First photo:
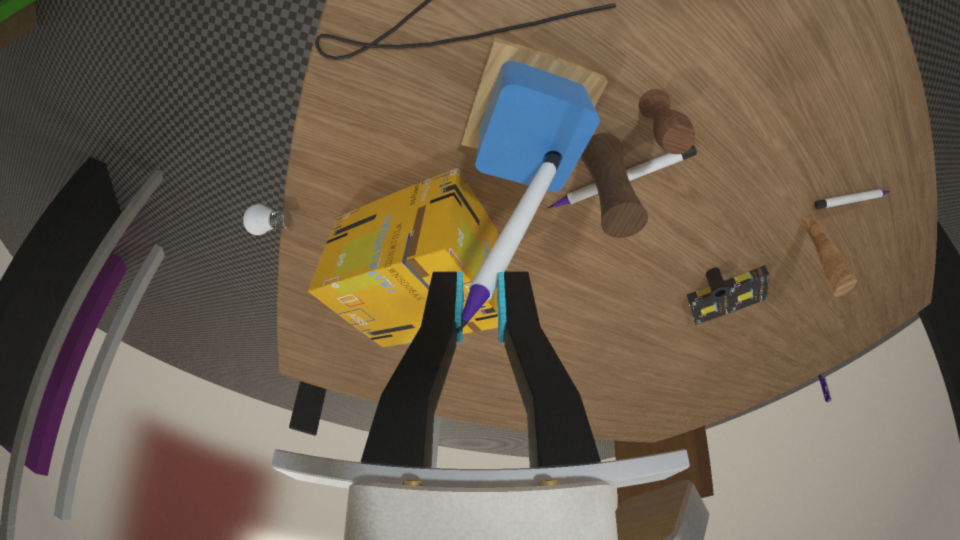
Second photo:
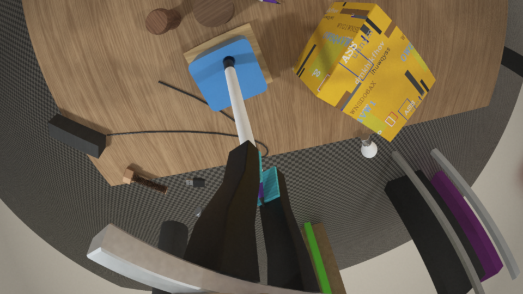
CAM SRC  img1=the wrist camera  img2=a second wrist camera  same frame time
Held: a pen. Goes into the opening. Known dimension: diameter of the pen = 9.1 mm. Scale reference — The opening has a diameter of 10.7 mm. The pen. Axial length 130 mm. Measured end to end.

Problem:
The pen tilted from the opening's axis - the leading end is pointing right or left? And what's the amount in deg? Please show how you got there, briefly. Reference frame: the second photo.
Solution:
Leading end at (228, 63)
50 mm back along its center line: (236, 99)
If it were straight, that would be at (226, 80)
The difference has a component of 8.6 px right
At about 1.41 px/mm, that's 8.6 / 1.41 = 6.1 mm
Its tail end leans asin(6.1 / 50) = 7° that way, so its leading end points left
Answer: Left, 7 degrees

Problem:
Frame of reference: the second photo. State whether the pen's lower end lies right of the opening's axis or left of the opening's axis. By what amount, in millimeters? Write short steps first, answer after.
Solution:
Leading end at (228, 63), opening at (229, 61)
Gap along the axis ≈ 2.7 mm
Pushed straight in, it lands at (228, 62)
Its miss has a component of 1.0 px left
Scale that way ≈ 1.08 px/mm
Offset = 1.0 / 1.08 = 0.9 mm
Answer: Left, 0.9 mm

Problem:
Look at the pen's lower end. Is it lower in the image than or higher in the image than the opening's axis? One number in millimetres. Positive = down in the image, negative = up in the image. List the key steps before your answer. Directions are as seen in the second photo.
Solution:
Leading end at (228, 63), opening at (229, 61)
Gap along the axis ≈ 2.7 mm
Pushed straight in, it lands at (228, 62)
Its miss has a component of 0.7 px down in the image
Scale that way ≈ 1.02 px/mm
Offset = 0.7 / 1.02 = 0.7 mm
Answer: 0.7

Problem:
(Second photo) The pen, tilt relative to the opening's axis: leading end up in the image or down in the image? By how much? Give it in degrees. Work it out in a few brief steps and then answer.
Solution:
Leading end at (228, 63)
50 mm back along its center line: (236, 99)
If it were straight, that would be at (226, 80)
The difference has a component of 21.7 px down in the image
At about 1.29 px/mm, that's 21.7 / 1.29 = 16.8 mm
Its tail end leans asin(16.8 / 50) = 20° that way, so its leading end points up in the image
Answer: Up, 20 degrees
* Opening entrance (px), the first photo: (552, 158)
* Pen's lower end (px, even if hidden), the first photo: (553, 159)
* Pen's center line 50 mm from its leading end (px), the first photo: (529, 203)
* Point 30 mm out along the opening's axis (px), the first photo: (558, 190)
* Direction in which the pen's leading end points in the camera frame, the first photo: [0.39, -0.66, 0.65]
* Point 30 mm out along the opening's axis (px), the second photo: (228, 70)
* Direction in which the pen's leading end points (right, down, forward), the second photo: [-0.24, -0.83, 0.51]
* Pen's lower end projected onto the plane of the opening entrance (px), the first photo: (553, 157)

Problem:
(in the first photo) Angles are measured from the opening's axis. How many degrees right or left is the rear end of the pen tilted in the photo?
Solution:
18° left.

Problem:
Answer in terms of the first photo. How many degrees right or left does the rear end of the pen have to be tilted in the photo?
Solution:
18° right.
